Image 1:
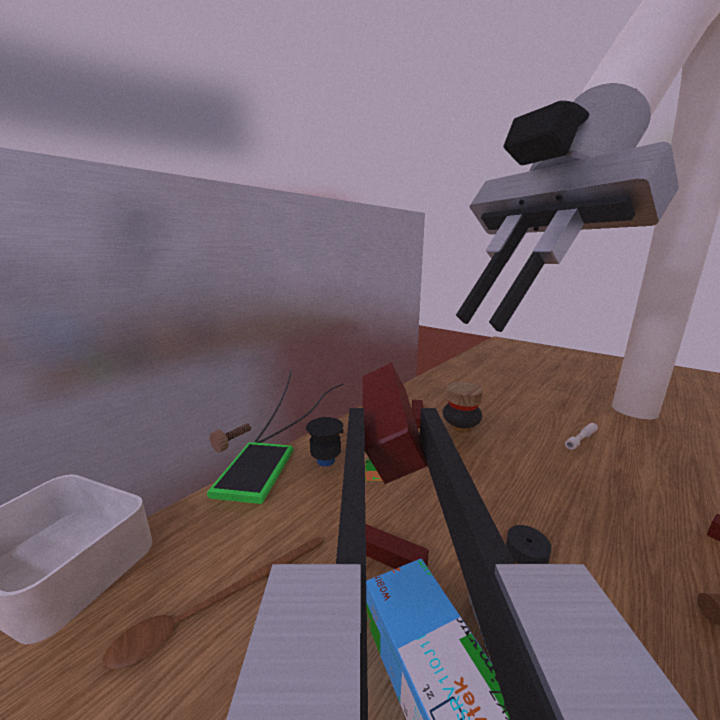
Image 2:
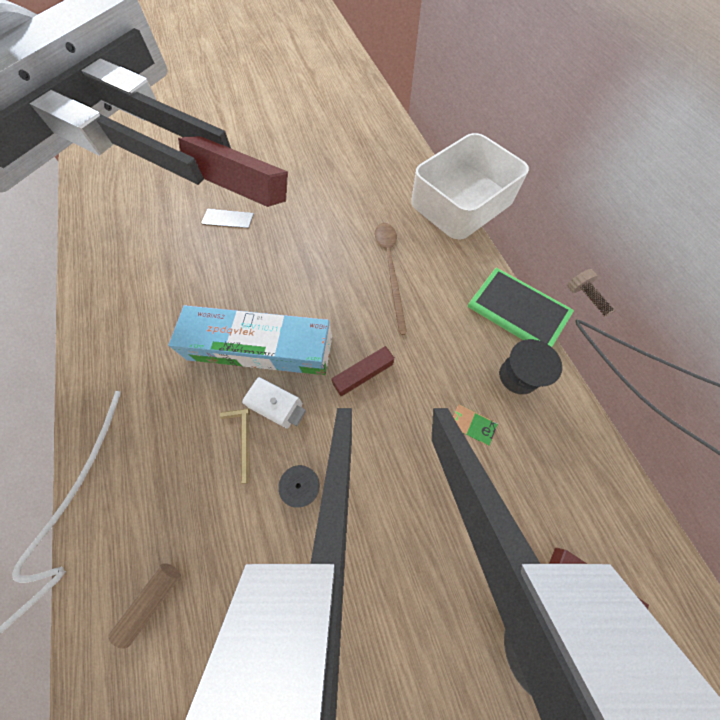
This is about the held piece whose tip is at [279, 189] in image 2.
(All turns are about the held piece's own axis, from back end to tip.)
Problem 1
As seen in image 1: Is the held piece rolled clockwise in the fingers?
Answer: No
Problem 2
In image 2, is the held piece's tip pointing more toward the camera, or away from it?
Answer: Toward
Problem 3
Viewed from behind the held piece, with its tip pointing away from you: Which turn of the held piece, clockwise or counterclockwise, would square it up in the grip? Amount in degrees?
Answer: 28 deg clockwise
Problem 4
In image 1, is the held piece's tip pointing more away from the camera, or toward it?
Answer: Away
